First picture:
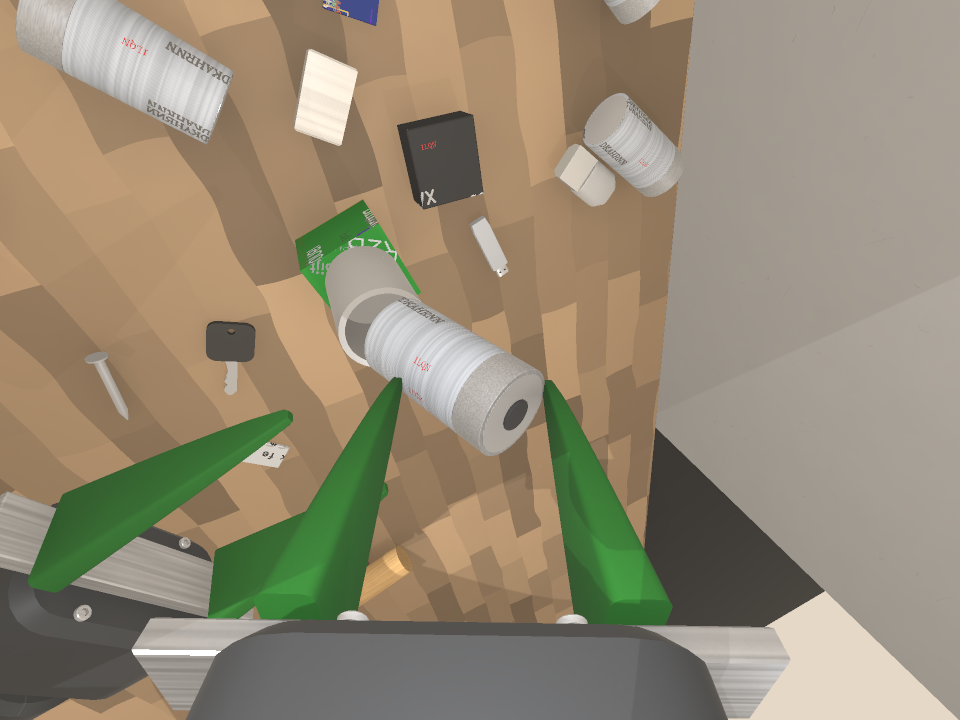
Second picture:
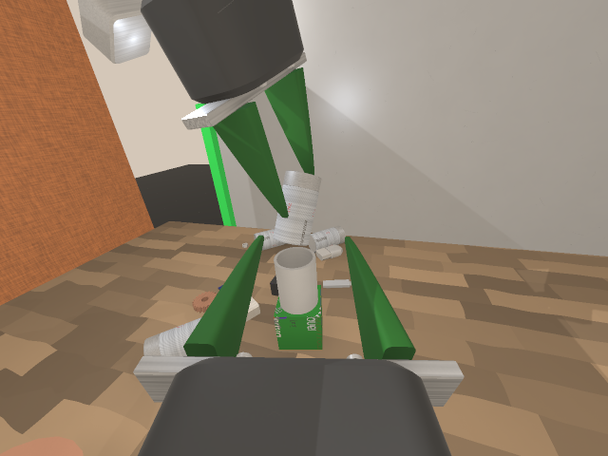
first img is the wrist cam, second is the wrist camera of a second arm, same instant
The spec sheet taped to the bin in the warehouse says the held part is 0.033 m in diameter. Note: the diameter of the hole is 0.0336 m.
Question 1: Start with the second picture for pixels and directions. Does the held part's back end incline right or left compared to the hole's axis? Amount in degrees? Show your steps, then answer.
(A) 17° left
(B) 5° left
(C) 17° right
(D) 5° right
Tip at x=290, y=241
50 mm back along its center line: x=301, y=187
If it were straight, that would be at x=285, y=188
The difference has a component of 16.7 px right
At about 1.16 px/mm, that's 16.7 / 1.16 = 14.4 mm
Its back end leans asin(14.4 / 50) = 17° that way, so its tip points left
So: C
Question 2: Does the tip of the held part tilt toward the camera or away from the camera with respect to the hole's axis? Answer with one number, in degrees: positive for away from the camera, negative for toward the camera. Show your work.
If it were straight, the held part would be seen about 62° from end-on
It's seen about 81° from end-on
Its back end leans 81 - 62 = 19° away from the camera, so its tip points toward the camera
So: -19
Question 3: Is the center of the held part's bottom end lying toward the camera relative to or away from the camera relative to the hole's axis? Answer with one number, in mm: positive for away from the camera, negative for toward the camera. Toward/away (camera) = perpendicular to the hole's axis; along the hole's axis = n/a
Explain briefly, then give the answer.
The second picture: tip at x=290, y=241, hole at x=294, y=257
The first picture: tip at x=398, y=336, hole at x=385, y=329
Let g be the gap along the axis, d the offset away from the second picture's camera, and s the offset to the right in the second picture
s ≈ -2.0 mm
In the second picture it looks 15.1 mm out along the axis: 0.84 g + 0.54 d = 15.1
In the first picture it looks 3.8 mm across the axis (right is positive): 0.94 d + 0.35 s = 3.8
Solving: g = 14.9 mm, d = 4.8 mm
So: +4.8
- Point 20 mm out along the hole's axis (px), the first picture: x=395, y=353
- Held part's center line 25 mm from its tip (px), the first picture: x=440, y=364
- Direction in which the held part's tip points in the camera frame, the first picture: [-0.72, -0.45, 0.53]
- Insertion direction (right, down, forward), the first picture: [-0.37, -0.53, 0.77]
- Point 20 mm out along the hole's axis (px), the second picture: x=292, y=238
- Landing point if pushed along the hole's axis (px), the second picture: x=292, y=255
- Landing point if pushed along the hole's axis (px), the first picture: x=390, y=319
